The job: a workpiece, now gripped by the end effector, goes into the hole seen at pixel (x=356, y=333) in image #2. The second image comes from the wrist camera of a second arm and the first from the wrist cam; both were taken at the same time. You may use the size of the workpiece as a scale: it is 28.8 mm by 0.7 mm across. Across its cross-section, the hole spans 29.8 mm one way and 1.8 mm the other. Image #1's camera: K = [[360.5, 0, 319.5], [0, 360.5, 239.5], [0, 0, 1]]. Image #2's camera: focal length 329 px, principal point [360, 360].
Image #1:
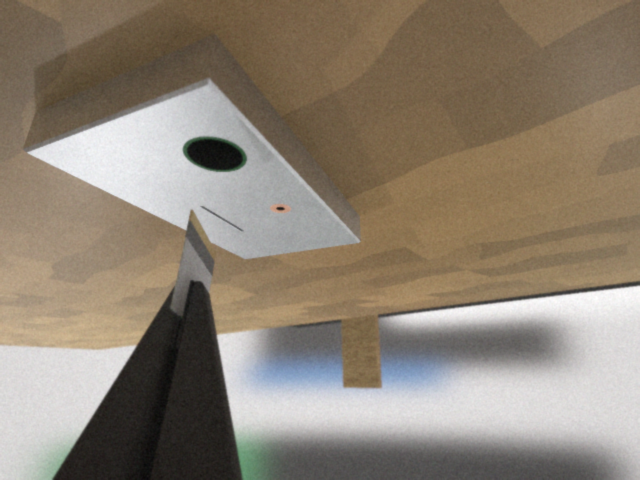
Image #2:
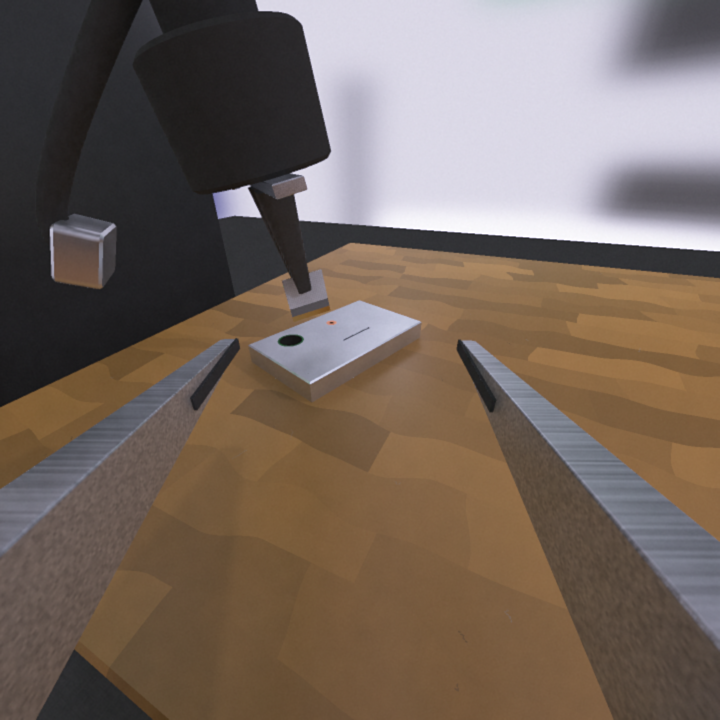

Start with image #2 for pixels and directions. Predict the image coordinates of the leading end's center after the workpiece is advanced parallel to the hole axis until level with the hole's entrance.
[314, 339]
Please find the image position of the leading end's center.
[312, 315]
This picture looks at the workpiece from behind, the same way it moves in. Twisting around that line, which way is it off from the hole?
Clockwise.
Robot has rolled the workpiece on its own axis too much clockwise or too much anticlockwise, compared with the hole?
clockwise
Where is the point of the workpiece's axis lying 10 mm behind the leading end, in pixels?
[309, 303]
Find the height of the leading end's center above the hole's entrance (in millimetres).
20
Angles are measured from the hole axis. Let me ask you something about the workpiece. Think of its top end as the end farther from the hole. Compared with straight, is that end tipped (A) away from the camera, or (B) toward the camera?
B
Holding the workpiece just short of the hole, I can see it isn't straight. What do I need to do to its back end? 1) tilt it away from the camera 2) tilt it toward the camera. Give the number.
1
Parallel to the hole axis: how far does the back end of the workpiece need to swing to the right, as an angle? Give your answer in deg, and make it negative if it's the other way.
+8
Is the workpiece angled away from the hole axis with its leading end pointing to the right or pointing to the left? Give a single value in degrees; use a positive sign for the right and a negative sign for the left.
+8
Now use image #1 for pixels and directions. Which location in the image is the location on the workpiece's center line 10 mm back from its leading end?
[199, 258]
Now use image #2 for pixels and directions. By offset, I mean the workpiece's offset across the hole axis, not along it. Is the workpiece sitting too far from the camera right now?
No
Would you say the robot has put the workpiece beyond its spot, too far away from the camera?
No
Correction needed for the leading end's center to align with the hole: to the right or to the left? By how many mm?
33 mm right
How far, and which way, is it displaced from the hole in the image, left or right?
33 mm left
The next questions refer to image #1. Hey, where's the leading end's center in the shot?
[204, 232]
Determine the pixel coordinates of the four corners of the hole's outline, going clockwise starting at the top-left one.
[199, 206], [202, 206], [243, 230], [240, 231]
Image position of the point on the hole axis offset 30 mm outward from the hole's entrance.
[216, 284]
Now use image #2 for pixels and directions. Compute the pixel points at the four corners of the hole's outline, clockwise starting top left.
[342, 339], [368, 327], [369, 327], [343, 340]
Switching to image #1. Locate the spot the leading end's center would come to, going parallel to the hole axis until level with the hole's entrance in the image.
[210, 182]
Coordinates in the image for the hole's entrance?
[223, 219]
